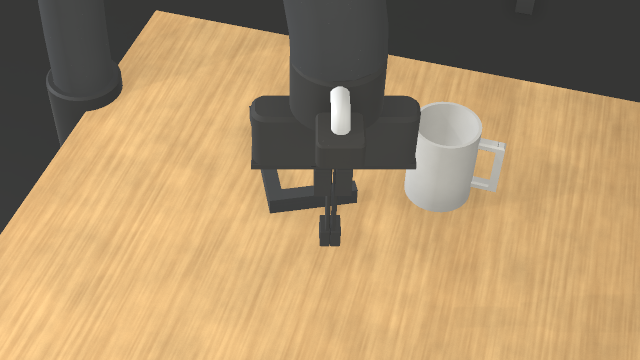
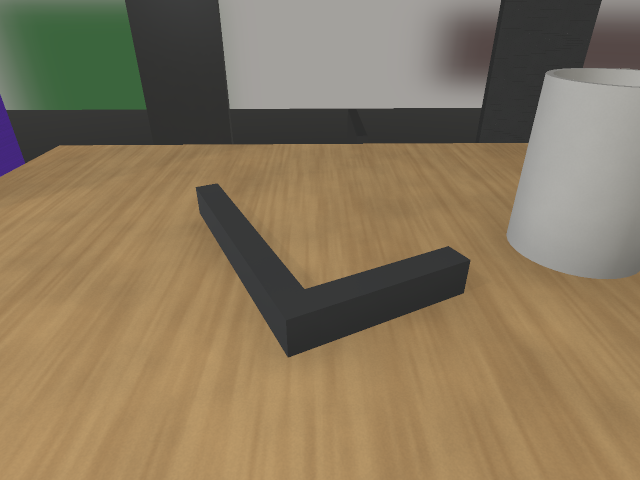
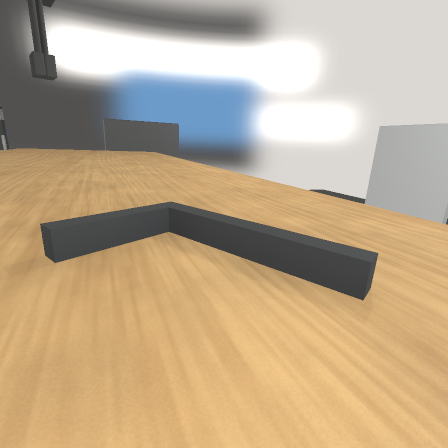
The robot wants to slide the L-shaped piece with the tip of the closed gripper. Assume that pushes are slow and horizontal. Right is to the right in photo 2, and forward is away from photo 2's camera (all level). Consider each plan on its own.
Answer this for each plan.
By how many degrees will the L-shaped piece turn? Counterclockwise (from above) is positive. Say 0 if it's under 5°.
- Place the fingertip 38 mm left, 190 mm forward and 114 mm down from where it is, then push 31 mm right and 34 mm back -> -17
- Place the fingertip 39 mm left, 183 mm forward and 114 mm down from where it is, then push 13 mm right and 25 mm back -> -12
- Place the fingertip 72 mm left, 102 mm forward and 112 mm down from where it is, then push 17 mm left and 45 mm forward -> 0
